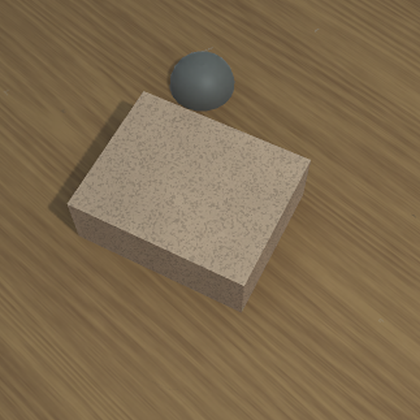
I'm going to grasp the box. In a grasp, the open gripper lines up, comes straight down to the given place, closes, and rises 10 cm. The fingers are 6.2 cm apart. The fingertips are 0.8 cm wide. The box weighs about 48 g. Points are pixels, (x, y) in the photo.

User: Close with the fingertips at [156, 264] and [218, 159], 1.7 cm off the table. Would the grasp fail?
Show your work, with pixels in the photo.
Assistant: Way in: a finger hits the box at [212, 140].
Answer: Yes
